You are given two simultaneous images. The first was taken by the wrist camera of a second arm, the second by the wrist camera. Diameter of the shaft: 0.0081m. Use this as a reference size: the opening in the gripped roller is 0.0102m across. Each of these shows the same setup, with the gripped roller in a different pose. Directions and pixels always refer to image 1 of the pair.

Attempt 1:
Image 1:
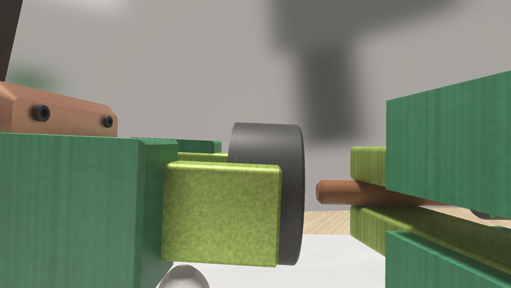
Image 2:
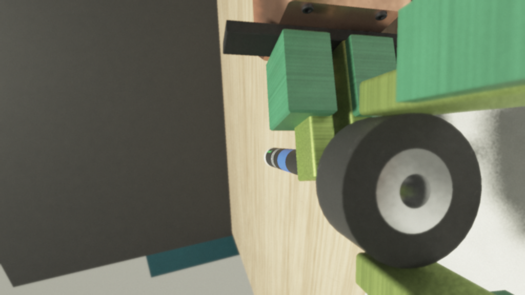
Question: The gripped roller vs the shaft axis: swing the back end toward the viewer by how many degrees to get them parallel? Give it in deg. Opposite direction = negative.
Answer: +0.7
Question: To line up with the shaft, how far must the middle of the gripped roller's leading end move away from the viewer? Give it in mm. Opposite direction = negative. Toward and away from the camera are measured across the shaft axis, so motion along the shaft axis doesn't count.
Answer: -1
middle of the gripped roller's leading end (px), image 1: x=296, y=192

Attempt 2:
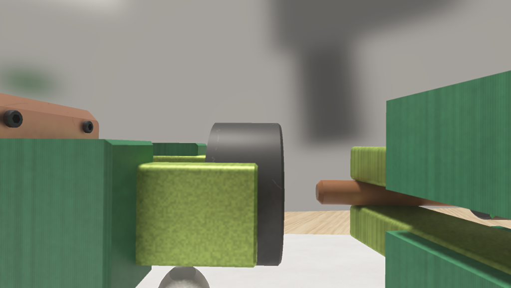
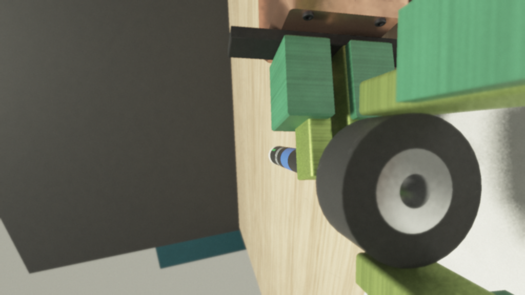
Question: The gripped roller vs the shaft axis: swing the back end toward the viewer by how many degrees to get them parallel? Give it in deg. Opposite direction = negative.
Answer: 0.0
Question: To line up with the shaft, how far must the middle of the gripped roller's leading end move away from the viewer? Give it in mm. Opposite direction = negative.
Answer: 0
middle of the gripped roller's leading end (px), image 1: x=279, y=191

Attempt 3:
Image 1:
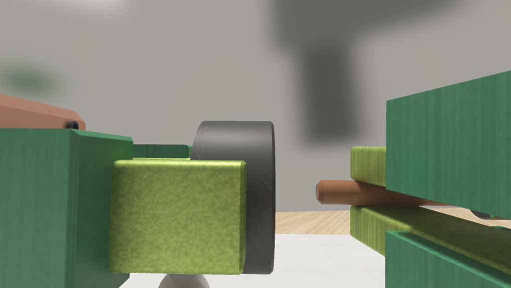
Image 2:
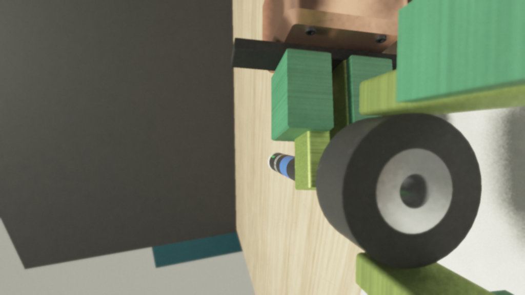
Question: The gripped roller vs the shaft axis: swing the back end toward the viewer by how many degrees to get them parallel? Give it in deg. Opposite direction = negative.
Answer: 0.0
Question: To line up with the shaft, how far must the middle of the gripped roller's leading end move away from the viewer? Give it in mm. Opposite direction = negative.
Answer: +6
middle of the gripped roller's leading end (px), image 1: x=272, y=194
